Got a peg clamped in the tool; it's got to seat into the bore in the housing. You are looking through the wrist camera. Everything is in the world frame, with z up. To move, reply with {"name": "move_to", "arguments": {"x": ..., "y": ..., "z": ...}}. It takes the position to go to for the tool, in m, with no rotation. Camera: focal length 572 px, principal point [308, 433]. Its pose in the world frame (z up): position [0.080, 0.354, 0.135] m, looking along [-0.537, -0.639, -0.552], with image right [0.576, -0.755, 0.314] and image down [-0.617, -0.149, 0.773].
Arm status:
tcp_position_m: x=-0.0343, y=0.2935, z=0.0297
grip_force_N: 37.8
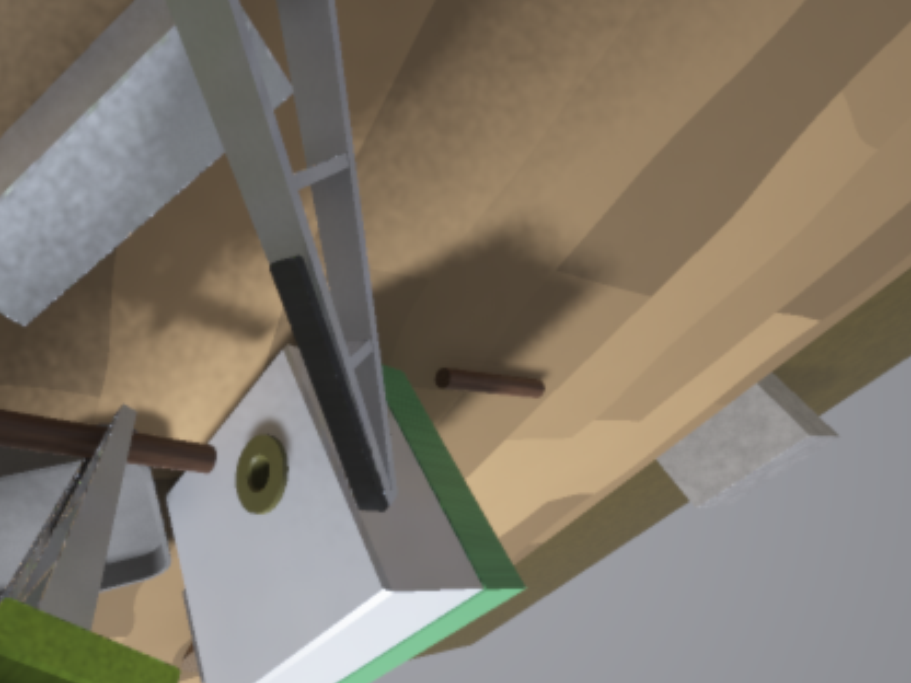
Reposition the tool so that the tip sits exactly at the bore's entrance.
{"name": "move_to", "arguments": {"x": -0.0360, "y": 0.2747, "z": 0.0315}}
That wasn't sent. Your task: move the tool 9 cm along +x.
{"name": "move_to", "arguments": {"x": 0.0557, "y": 0.2935, "z": 0.0297}}
